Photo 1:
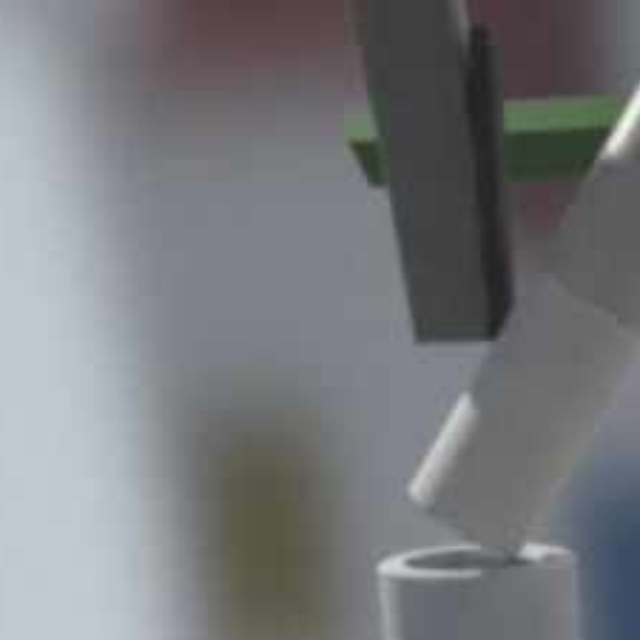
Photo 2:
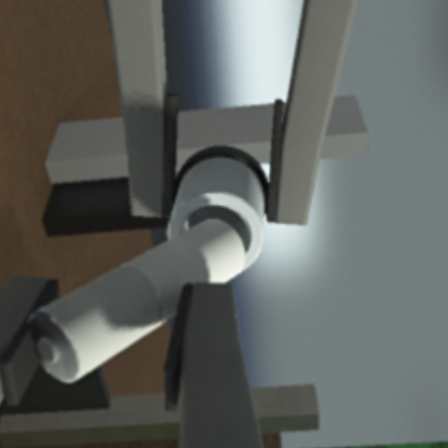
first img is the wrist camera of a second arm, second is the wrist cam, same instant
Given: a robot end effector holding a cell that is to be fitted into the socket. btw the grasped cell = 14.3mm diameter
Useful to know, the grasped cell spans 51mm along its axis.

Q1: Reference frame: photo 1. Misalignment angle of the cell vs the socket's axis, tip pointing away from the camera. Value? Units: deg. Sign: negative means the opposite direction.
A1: 6.7

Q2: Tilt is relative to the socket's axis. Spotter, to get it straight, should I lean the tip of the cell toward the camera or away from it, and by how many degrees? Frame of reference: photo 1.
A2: Toward the camera, 6.7°

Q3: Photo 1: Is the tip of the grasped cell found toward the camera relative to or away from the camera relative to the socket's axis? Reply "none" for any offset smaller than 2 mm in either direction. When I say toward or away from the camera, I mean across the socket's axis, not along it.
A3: none

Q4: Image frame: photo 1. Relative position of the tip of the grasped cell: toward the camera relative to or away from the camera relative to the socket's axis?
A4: Away

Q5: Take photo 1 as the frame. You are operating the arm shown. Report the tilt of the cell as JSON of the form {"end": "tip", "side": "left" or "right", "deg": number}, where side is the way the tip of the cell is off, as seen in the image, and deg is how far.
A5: {"end": "tip", "side": "left", "deg": 33.2}

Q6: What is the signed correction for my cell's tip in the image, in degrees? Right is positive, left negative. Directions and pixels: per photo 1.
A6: 33.2°

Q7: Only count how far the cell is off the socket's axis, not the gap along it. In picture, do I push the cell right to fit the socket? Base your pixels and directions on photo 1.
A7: Yes

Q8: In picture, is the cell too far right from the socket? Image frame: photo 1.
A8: No
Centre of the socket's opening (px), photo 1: (478, 558)
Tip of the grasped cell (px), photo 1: (464, 524)
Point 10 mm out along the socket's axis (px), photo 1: (472, 470)
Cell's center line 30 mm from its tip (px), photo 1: (601, 291)
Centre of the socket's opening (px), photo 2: (215, 236)
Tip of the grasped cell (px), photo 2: (220, 247)
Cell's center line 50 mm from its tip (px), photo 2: (51, 348)
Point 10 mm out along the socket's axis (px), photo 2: (212, 256)
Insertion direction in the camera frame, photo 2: [0.08, -0.50, 0.86]
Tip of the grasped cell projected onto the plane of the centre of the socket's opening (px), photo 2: (221, 240)
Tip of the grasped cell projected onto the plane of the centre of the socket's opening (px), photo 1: (466, 557)
